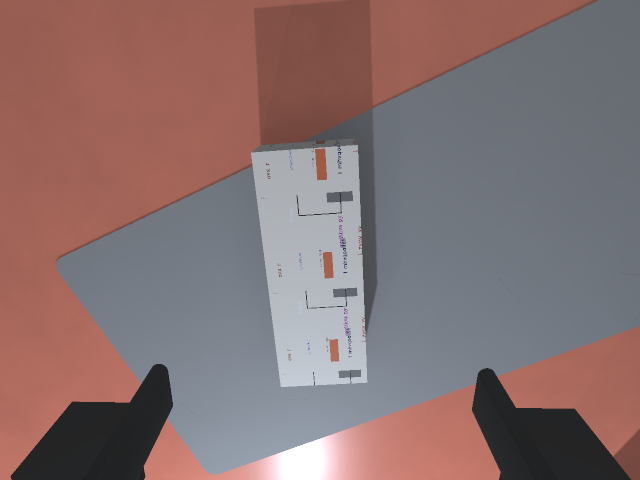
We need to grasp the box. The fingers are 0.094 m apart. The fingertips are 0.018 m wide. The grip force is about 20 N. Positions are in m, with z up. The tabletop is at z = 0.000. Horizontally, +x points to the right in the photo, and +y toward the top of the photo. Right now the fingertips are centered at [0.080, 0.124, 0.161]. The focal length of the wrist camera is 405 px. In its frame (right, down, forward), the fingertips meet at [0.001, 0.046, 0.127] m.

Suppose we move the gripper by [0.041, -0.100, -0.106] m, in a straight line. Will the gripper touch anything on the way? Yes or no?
No

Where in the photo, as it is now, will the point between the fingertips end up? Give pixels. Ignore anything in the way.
[387, 402]

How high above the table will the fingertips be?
0.055 m
